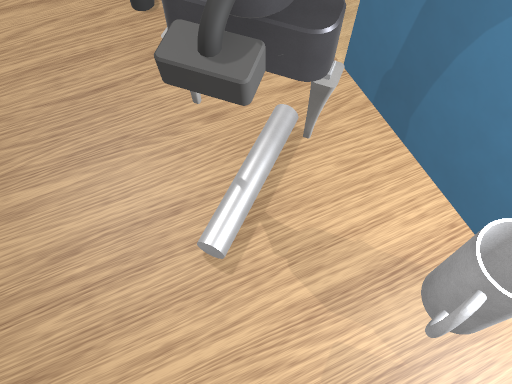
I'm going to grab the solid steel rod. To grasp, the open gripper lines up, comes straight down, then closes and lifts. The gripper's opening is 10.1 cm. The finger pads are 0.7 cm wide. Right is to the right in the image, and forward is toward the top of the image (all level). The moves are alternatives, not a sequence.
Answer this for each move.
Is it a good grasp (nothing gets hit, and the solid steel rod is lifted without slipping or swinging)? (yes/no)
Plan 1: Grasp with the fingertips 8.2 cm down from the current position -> no
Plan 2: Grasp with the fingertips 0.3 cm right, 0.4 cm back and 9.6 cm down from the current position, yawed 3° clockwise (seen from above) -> yes
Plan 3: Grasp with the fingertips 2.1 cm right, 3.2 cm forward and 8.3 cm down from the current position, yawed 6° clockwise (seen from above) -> no
